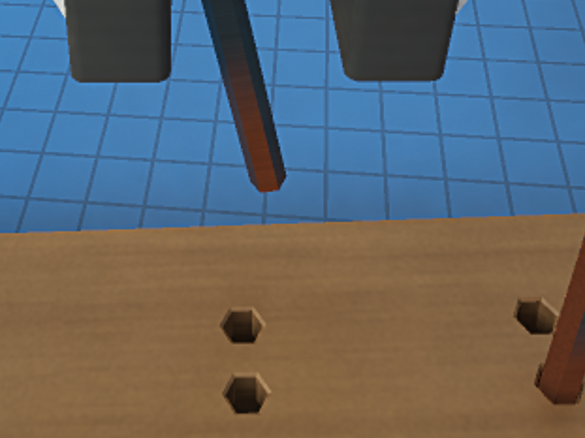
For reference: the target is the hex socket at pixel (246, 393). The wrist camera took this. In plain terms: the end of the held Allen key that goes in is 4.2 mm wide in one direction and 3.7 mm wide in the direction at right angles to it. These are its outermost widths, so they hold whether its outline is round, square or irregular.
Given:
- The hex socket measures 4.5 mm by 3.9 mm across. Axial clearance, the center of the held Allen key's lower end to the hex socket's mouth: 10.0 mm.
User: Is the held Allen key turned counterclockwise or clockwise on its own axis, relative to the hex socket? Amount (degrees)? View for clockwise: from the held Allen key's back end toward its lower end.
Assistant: 0°
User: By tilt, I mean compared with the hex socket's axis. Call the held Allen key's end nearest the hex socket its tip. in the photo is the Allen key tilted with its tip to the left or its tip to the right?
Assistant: right
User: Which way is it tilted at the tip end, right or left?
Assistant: right
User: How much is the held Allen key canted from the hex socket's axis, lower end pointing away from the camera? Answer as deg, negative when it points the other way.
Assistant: 1
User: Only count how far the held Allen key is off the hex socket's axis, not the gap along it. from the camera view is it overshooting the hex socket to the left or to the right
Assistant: to the right
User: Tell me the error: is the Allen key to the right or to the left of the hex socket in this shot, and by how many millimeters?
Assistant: To the right, 2.6 millimeters
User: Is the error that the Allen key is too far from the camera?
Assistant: Yes
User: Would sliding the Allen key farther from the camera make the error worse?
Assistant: Yes
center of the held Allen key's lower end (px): (268, 180)
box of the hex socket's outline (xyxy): [226, 374, 267, 411]
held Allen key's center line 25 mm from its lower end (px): (227, 19)
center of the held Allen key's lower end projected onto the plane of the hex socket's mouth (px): (268, 235)
